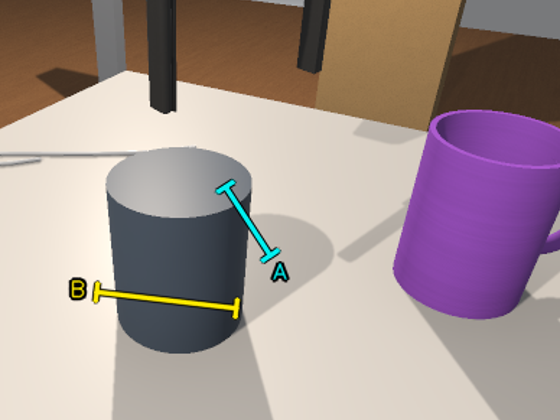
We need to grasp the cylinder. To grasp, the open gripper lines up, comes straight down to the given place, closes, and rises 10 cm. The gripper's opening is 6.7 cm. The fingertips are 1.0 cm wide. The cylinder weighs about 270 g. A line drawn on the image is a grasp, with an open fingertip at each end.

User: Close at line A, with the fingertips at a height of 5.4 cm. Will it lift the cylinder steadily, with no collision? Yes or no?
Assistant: No
